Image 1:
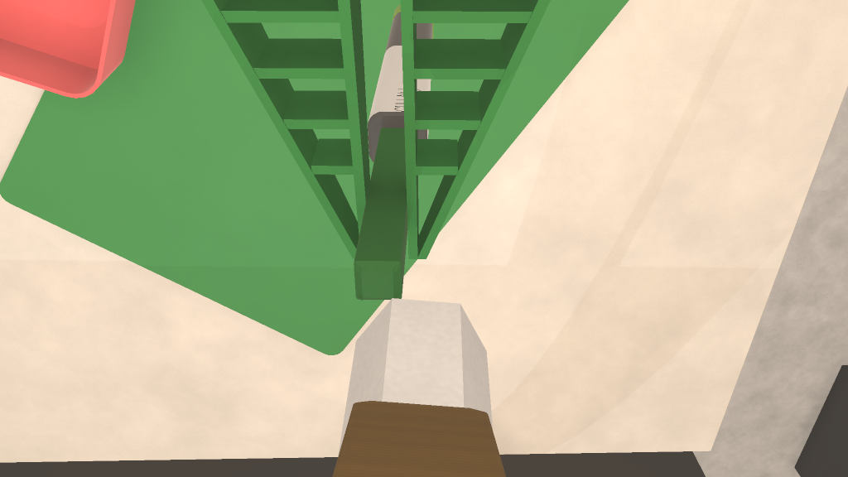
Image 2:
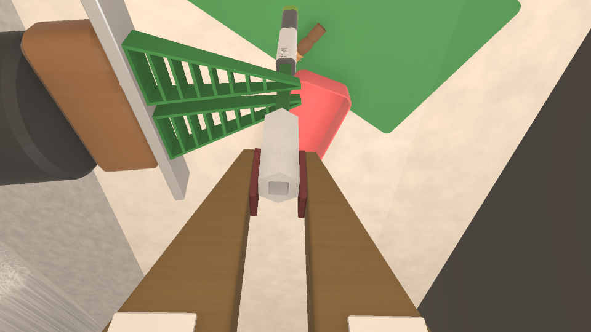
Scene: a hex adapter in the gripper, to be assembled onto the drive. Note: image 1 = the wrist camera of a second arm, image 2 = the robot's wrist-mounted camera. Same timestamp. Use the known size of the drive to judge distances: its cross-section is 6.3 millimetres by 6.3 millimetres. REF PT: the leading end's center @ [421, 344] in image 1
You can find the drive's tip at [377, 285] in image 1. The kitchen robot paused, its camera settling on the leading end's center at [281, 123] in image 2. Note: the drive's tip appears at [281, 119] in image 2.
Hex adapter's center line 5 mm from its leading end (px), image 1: [420, 373]
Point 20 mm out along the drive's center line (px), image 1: [363, 388]
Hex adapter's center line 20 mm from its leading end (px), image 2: [279, 155]
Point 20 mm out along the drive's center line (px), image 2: [279, 147]
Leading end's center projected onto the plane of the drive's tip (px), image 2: [282, 107]
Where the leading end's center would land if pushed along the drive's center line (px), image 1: [423, 290]

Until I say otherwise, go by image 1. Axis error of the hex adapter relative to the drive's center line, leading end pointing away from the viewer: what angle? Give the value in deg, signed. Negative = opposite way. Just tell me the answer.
-1

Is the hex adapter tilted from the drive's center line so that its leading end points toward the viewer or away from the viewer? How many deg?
1° toward

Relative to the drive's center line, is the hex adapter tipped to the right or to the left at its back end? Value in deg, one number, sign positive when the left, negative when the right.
0

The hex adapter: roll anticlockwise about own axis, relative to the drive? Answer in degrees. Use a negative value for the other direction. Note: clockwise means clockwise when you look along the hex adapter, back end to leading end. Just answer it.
-5

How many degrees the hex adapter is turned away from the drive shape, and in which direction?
5° clockwise

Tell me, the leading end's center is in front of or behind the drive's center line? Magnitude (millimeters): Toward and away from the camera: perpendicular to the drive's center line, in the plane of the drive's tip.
0.2 mm behind

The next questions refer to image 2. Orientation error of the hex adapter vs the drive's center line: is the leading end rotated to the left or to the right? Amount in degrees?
1° left

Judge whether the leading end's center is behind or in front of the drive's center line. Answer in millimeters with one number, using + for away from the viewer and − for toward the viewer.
-6.3

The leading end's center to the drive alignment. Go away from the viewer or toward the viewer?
Away
